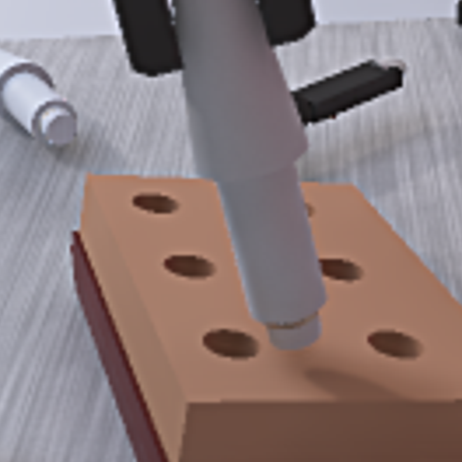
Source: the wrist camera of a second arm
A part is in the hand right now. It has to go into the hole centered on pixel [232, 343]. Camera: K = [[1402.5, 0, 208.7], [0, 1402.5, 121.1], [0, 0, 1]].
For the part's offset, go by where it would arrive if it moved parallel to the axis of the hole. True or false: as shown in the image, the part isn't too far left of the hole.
True
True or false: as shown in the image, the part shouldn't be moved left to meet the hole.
False
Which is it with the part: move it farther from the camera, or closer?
Move it farther from the camera, 2.2 mm.
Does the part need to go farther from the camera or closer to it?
Farther from the camera, by 2.2 mm.
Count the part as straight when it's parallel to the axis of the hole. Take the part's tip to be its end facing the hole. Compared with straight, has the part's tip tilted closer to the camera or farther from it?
Farther from the camera.
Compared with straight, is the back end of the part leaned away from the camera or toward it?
Toward the camera
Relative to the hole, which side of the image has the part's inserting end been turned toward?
Right
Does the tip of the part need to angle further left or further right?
Further left
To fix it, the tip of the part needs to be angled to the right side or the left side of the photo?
It needs to be angled to the left side.
